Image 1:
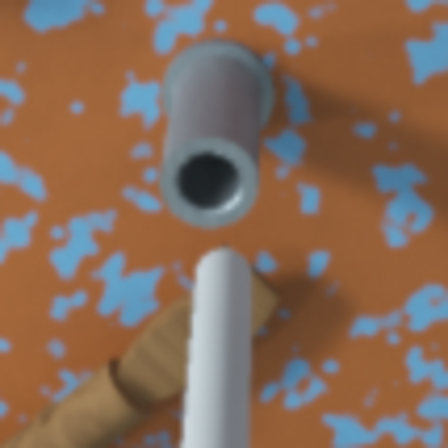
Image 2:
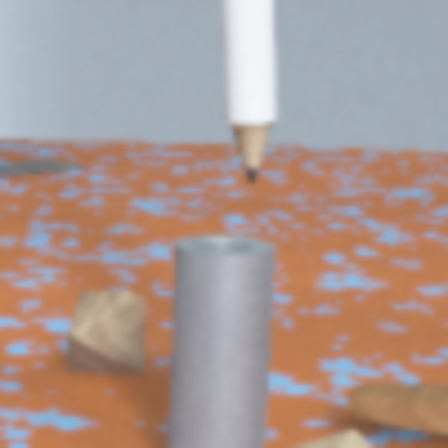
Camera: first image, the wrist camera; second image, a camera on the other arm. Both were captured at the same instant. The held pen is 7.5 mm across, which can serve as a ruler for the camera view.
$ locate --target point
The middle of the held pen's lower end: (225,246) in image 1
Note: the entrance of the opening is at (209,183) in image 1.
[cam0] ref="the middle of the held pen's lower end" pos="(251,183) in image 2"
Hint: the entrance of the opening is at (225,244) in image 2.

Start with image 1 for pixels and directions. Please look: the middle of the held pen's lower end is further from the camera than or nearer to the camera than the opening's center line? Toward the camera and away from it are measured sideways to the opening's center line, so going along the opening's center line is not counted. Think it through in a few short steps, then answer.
Image 1: leading end at (225,246), opening at (209,183)
Image 2: leading end at (251,183), opening at (225,244)
Let g be the gap along the axis, d the offset away from image 1's camera, and s the offset to the right in image 1
s ≈ 3.1 mm
In image 1 it looks 8.8 mm out along the axis: 0.43 g + 0.9 d - 0.01 s = 8.8
In image 2 it looks 9.2 mm out along the axis: 0.98 g + 0.09 d + 0.16 s = 9.2
Solving: g = 8.3 mm, d = 5.8 mm
So: Further
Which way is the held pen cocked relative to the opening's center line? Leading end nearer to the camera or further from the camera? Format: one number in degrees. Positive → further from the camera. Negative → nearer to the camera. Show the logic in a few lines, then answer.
If it were straight, the held pen would be seen about 27° from end-on
It's seen about 24° from end-on
Its tail end leans 27 - 24 = 3° nearer to the camera, so its leading end points further from the camera
So: +3
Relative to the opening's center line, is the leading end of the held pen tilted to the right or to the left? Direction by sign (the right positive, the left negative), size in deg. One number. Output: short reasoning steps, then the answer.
Leading end at (225,246)
30 mm back along its center line: (220,343)
If it were straight, that would be at (217,356)
The difference has a component of 2.5 px to the right
At about 7.88 px/mm, that's 2.5 / 7.88 = 0.3 mm
Its tail end leans asin(0.3 / 30) = 1° that way, so its leading end points to the left
So: -1
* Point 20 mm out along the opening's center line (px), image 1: (202,246)
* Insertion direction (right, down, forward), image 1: [0.00, -0.33, 0.94]
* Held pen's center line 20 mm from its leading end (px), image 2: (248,47)
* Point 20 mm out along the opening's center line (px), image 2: (230,107)
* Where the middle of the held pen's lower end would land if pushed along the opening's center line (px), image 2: (249,238)
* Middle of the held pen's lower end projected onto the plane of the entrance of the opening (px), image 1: (227,220)
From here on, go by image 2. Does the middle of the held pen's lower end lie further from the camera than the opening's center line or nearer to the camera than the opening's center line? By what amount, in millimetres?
Further, 5.7 mm
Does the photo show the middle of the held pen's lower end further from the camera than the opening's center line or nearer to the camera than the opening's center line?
Further
